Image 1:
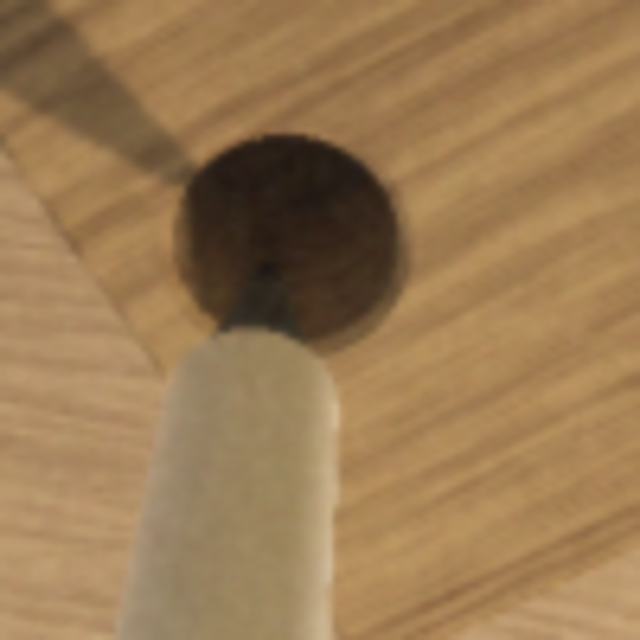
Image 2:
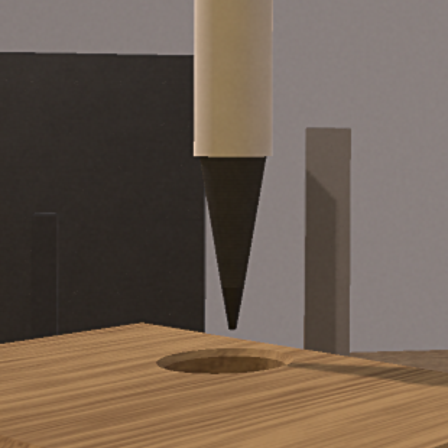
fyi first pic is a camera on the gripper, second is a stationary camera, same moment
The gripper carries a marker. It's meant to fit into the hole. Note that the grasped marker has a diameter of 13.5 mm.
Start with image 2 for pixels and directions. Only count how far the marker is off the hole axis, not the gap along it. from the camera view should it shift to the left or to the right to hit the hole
to the left

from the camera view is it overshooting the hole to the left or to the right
to the right

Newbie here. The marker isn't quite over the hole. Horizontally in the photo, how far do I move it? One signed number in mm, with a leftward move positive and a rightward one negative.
+1.1 mm
